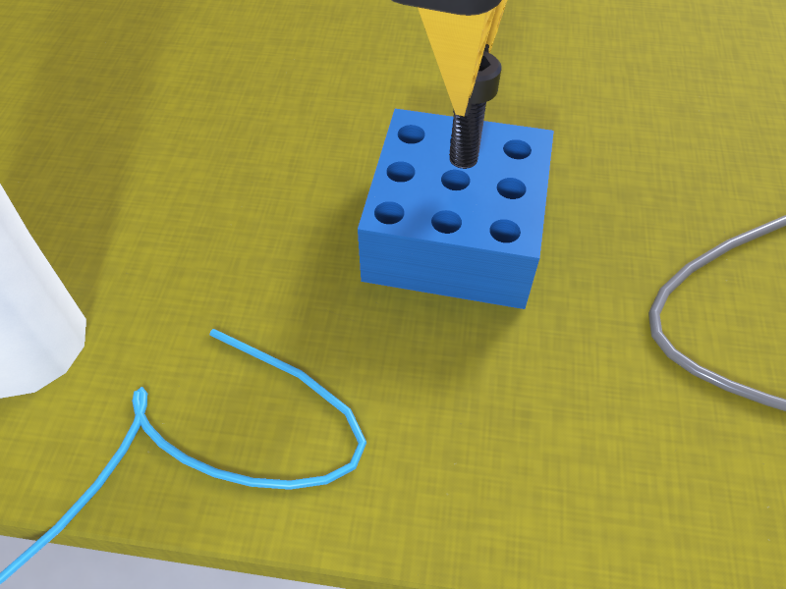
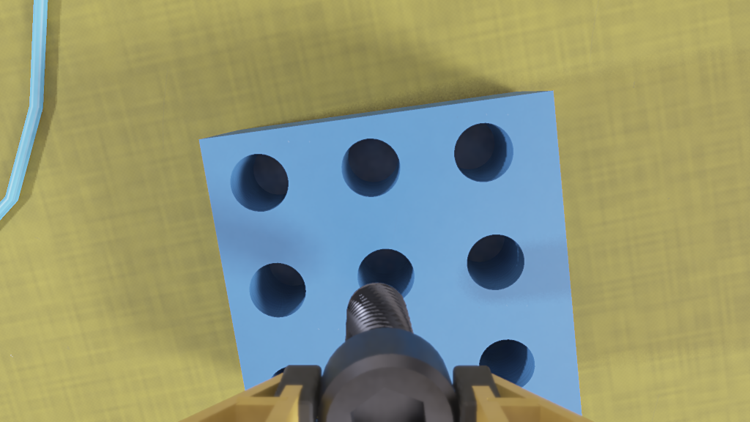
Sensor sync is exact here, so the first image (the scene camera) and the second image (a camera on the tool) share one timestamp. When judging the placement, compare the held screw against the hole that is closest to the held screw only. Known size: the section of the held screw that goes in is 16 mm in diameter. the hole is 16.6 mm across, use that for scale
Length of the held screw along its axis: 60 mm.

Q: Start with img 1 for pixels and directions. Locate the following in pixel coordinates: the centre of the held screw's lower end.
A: (463, 159)
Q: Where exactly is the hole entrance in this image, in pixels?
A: (455, 179)
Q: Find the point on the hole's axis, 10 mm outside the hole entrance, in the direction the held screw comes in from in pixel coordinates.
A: (456, 167)
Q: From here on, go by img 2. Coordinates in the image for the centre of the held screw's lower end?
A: (376, 310)
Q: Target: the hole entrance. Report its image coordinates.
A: (385, 276)
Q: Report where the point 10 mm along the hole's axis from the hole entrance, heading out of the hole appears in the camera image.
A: (385, 286)
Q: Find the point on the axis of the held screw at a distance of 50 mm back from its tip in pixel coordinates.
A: (386, 399)
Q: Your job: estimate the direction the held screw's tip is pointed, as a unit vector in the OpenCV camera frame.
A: [-0.04, -0.17, 0.98]
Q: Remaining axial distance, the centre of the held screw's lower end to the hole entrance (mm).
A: 19.3 mm
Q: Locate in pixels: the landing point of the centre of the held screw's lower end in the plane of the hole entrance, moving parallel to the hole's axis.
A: (377, 288)
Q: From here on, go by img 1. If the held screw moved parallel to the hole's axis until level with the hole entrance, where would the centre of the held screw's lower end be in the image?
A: (460, 184)
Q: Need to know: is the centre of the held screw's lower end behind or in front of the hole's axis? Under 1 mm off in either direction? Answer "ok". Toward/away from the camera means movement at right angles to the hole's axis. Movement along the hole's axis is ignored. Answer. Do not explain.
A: in front
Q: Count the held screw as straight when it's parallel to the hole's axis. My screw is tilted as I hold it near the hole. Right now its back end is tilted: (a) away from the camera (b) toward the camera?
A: a
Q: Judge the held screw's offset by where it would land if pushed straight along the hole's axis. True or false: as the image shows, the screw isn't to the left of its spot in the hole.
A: True
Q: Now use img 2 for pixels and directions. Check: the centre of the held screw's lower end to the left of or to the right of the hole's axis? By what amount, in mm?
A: left, 2.4 mm
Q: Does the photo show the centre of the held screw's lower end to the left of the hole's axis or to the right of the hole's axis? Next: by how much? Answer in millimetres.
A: left, 2.4 mm
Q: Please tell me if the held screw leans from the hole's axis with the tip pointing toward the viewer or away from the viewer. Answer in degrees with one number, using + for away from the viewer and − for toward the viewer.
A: 0
